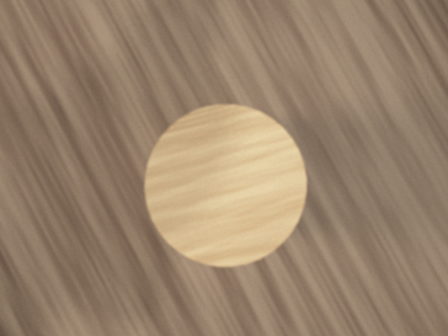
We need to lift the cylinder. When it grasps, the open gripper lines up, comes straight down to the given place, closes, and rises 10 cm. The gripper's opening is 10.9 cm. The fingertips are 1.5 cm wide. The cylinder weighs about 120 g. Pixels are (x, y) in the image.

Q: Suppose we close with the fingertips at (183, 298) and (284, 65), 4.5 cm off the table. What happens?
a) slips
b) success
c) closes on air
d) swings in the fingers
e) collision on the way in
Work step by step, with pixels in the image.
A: Way in: clear.
The fingers overlap it by 2.8 cm from their tips.
Width at the pads: 5.9 cm
Once gripped, the pads press on it head-on.
Weight: about 120 g
Center of mass: (233, 180), 0.1 cm horizontally from the middle of where it's gripped
The pads can hold that.
Answer: b
